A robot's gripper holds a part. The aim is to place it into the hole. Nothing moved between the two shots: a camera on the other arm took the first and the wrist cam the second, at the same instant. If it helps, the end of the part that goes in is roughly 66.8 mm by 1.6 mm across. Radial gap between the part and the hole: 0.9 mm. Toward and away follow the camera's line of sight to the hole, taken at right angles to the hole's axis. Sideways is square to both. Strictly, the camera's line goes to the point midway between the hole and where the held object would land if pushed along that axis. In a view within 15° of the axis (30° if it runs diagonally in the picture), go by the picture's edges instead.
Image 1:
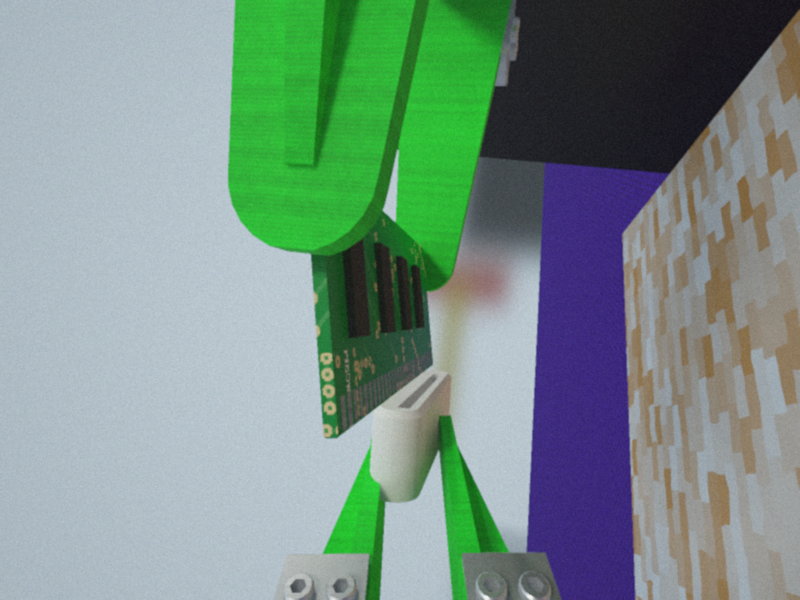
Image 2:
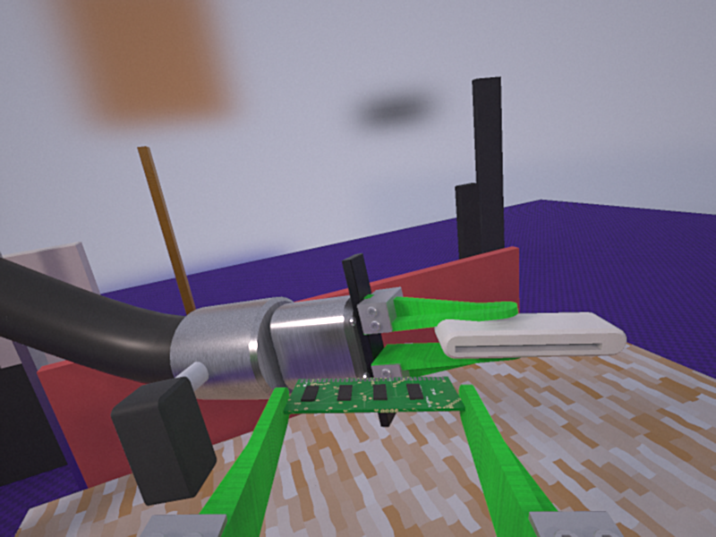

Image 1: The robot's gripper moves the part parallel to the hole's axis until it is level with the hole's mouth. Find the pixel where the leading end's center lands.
[397, 459]
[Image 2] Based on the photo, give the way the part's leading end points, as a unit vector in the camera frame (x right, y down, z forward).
[0.02, -0.09, 1.00]
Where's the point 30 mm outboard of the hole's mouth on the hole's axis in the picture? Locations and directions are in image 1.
[429, 302]
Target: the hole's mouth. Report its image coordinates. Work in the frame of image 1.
[424, 387]
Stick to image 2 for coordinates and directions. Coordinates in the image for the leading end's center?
[372, 379]
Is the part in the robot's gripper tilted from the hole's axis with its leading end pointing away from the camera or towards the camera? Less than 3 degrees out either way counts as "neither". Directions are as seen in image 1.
neither
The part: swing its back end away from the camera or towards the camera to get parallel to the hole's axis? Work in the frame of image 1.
Towards
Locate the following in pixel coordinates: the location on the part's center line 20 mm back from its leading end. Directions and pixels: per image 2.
[373, 398]
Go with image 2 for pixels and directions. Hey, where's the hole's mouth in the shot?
[528, 348]
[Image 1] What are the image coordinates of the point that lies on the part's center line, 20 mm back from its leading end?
[393, 275]
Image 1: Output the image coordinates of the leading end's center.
[401, 386]
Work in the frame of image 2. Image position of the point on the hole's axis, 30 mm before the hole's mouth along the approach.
[559, 381]
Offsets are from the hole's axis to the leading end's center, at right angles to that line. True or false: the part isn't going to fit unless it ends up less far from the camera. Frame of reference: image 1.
False
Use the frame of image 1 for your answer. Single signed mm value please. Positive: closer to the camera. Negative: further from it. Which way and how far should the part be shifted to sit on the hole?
-73.7
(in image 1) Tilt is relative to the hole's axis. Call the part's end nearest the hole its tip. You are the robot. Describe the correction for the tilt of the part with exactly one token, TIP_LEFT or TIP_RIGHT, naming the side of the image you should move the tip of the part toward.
TIP_LEFT
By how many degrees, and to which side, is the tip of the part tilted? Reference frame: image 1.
8.1° to the right
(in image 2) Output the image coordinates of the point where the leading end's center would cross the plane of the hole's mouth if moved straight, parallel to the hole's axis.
[372, 365]
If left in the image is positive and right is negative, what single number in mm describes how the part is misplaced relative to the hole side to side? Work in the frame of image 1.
+5.3 mm
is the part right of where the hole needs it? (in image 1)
no
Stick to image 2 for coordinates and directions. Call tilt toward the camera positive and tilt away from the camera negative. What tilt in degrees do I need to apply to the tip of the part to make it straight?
+7.5°
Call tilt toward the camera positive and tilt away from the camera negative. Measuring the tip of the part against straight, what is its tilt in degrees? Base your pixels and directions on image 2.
-7.5°
